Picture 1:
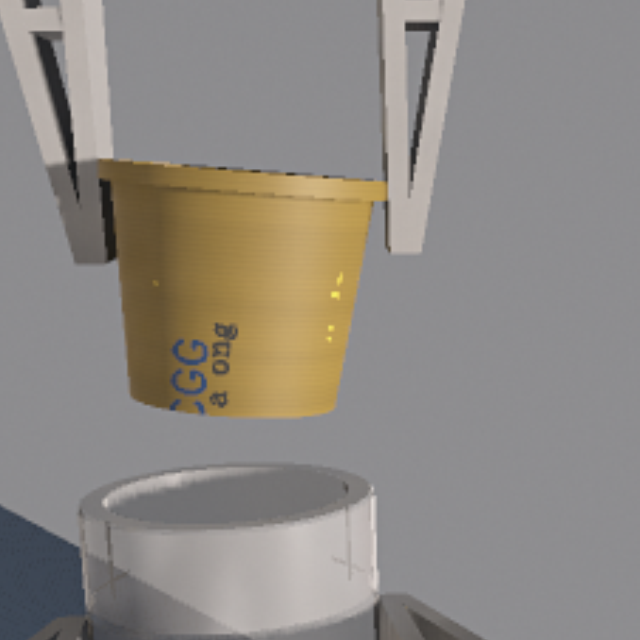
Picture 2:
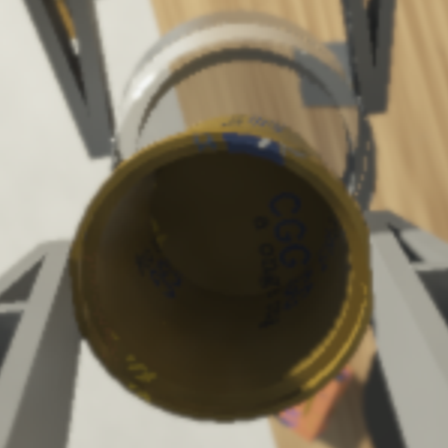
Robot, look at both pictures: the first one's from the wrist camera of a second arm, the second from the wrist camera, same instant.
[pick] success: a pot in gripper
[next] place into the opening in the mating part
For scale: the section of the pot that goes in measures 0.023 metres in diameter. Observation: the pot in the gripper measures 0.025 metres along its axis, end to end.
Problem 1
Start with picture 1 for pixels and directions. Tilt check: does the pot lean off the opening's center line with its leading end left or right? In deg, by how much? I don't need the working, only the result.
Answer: 6° left
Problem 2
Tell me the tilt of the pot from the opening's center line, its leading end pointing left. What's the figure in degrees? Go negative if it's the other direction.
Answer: 6
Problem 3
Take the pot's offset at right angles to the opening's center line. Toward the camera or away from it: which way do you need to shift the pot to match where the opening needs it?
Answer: Toward
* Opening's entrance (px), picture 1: x=227, y=493
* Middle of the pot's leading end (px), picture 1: x=233, y=399
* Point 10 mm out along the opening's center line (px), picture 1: x=221, y=406
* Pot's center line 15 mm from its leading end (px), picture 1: x=240, y=265
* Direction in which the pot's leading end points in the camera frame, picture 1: [-0.08, 0.97, 0.23]
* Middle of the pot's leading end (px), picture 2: x=240, y=208
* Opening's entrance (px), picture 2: x=245, y=169
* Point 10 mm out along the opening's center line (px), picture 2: x=249, y=190
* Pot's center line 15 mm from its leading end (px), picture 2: x=230, y=248
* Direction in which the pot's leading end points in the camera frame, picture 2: [-0.04, -0.22, 0.98]
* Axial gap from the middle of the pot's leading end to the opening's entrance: 10.4 mm
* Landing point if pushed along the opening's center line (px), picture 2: x=237, y=185
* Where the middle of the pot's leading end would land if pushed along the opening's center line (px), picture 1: x=238, y=488
